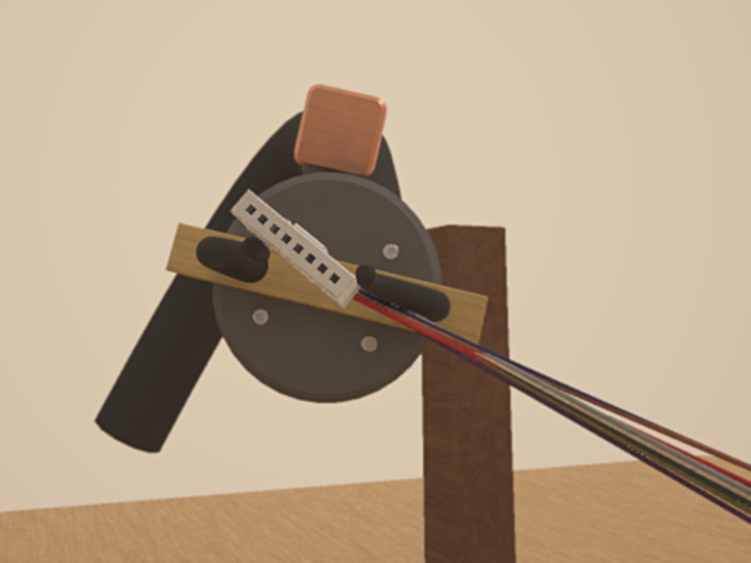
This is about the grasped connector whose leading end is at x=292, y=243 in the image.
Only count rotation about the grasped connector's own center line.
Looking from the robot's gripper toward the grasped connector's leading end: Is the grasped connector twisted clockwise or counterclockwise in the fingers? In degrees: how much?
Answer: Counterclockwise, 26°
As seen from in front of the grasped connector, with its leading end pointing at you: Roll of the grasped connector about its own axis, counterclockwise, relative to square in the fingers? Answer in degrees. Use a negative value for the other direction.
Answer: -26
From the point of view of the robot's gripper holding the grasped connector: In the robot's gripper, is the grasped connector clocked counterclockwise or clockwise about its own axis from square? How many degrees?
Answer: Counterclockwise, 26°
